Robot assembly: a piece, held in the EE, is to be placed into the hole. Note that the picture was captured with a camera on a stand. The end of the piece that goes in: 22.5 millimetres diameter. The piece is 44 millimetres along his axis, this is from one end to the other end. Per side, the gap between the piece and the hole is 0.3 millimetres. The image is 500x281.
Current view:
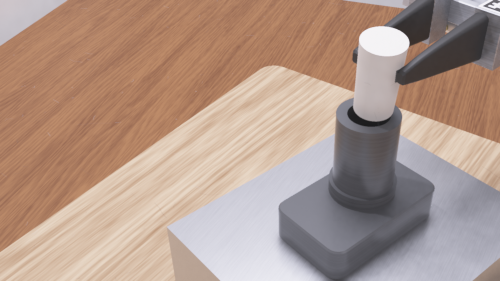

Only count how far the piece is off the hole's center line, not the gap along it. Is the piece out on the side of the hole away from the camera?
Yes

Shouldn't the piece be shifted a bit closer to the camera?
Yes

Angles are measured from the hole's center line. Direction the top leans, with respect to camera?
Toward the camera.

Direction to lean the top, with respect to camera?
Away from the camera.

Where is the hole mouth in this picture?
(368, 114)

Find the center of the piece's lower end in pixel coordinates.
(373, 107)

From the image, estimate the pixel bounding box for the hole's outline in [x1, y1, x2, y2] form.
[347, 102, 390, 126]

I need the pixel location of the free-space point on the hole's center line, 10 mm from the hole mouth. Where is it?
(370, 98)

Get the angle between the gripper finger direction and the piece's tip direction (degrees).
95 degrees

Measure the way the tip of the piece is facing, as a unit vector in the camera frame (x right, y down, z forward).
[0.02, 0.70, 0.71]

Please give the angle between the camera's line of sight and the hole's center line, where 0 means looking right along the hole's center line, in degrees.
56 degrees

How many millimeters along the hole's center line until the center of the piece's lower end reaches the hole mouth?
3 mm

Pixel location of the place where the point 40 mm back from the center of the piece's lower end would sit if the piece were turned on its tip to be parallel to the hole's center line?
(380, 41)

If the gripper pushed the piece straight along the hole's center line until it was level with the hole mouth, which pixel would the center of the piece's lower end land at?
(372, 112)
